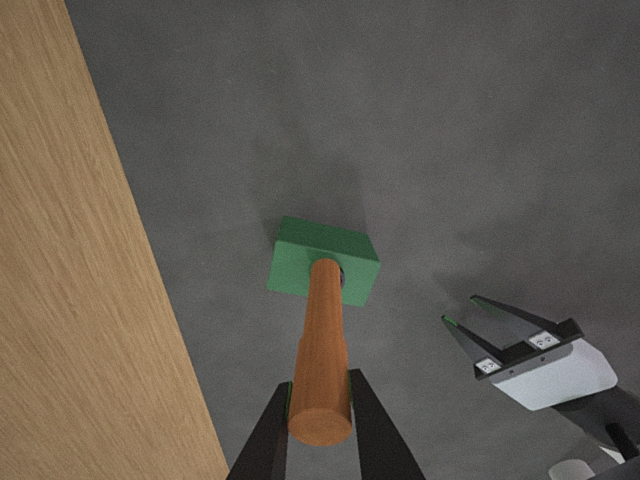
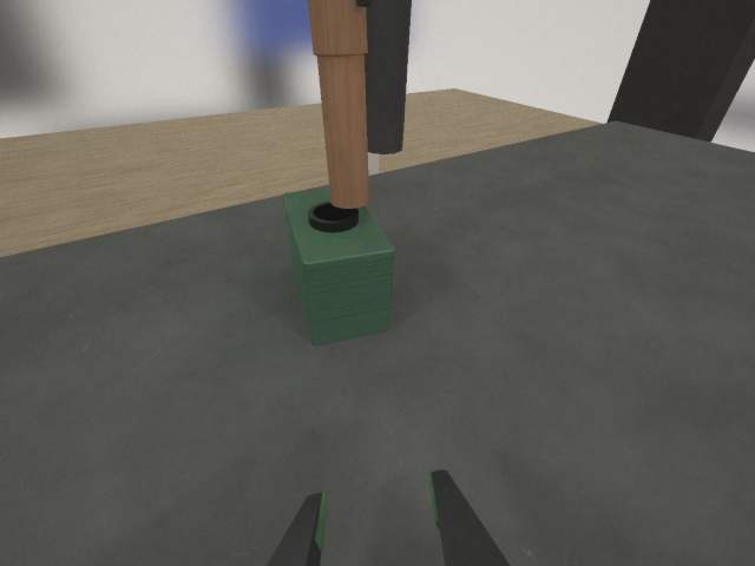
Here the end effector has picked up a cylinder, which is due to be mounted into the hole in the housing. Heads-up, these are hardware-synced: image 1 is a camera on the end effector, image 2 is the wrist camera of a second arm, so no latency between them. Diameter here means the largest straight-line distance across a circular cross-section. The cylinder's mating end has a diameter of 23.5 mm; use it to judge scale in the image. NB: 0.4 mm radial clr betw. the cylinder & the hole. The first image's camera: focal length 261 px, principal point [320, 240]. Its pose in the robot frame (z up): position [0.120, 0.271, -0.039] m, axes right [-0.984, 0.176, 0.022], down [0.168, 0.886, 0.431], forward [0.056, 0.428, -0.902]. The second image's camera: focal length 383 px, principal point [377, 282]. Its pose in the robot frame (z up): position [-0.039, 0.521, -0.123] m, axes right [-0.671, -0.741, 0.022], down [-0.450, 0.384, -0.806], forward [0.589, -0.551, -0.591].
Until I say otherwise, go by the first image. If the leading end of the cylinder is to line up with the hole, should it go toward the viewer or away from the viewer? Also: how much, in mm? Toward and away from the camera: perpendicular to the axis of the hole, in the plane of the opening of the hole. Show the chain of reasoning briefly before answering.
The first image: tip at [325, 270], hole at [327, 281]
The second image: tip at [350, 201], hole at [333, 211]
Let g be the gap along the axis, d the offset away from the first image's camera, and s the offset to the right in the first image
s ≈ -1.1 mm
In the first image it looks -8.7 mm out along the axis: 0.57 g + 0.82 d = -8.7
In the second image it looks 6.0 mm out along the axis: 0.9 g - 0.22 d - 0.37 s = 6.0
Solving: g = 3.1 mm, d = -12.8 mm
Answer: 12.8 mm away

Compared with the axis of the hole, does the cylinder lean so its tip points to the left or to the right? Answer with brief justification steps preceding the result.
Tip at [325, 270]
50 mm back along its center line: [323, 312]
If it were straight, that would be at [328, 312]
The difference has a component of 4.9 px to the left
At about 1.54 px/mm, that's 4.9 / 1.54 = 3.2 mm
Its tail end leans asin(3.2 / 50) = 4° that way, so its tip points to the right
Answer: right
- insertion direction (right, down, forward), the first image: [-0.02, -0.43, 0.90]
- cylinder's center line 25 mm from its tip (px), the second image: [347, 159]
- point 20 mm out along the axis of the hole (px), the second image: [331, 179]
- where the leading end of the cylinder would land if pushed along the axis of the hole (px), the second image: [350, 205]
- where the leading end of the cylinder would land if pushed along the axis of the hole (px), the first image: [325, 268]
